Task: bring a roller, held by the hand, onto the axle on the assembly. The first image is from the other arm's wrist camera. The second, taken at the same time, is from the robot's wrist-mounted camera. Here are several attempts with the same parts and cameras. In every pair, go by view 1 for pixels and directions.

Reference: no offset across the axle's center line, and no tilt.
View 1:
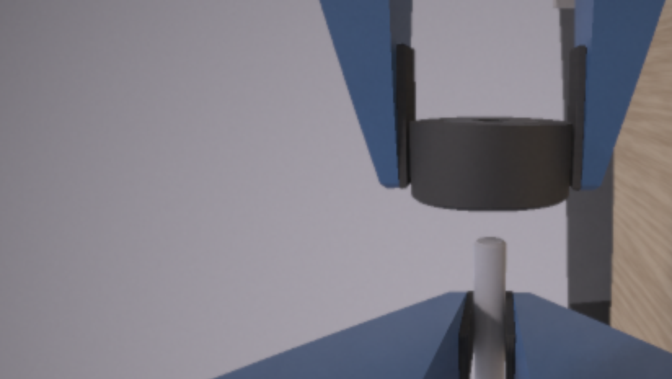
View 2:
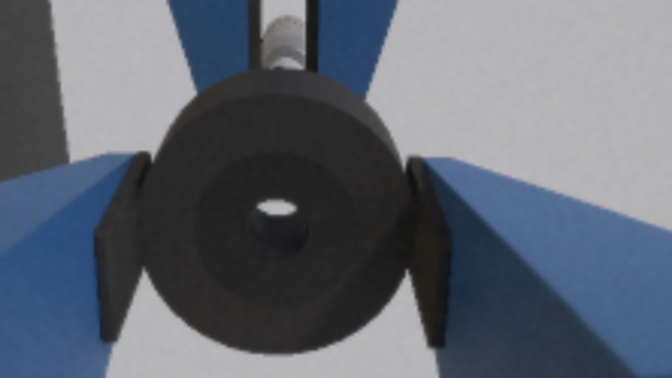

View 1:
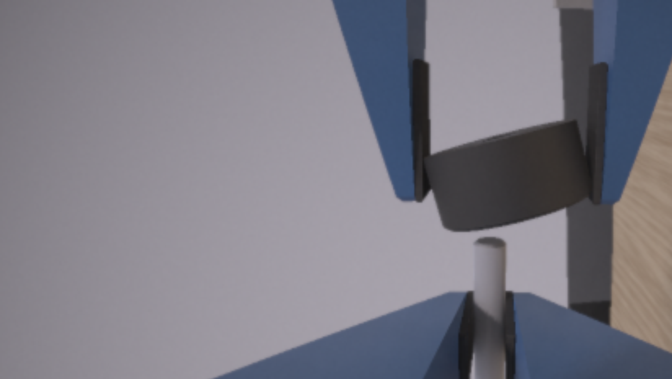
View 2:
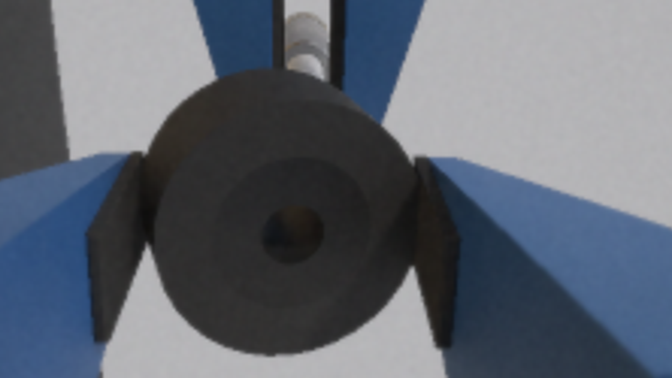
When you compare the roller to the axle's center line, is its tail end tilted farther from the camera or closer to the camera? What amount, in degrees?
farther, 3 deg
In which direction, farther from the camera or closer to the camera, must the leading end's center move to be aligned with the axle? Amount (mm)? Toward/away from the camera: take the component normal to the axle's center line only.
closer, 1.4 mm
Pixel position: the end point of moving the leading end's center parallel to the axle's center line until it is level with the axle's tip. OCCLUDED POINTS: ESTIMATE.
(517, 239)

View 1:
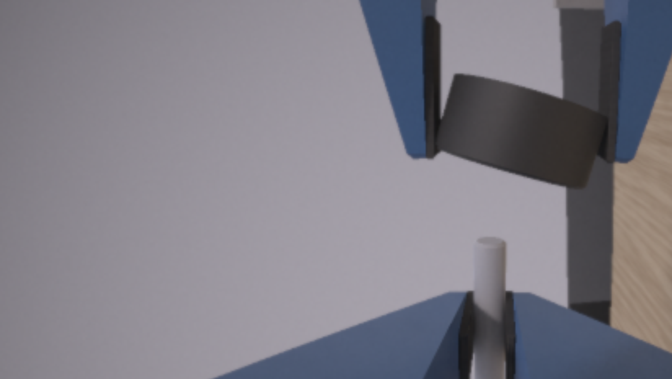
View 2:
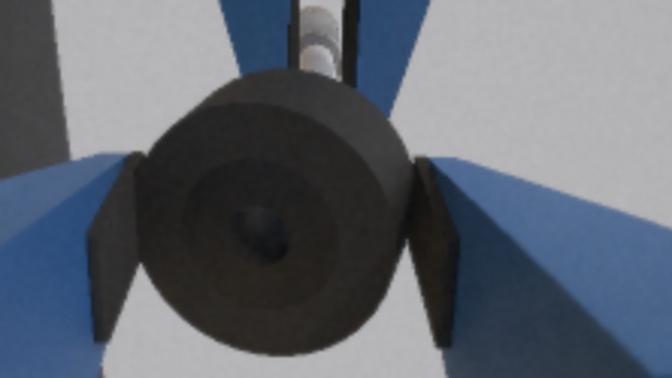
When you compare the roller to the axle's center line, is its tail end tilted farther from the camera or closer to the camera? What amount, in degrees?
farther, 4 deg
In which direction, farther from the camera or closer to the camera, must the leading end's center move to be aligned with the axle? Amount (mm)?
closer, 1.7 mm
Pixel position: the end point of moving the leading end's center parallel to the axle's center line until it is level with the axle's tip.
(508, 238)
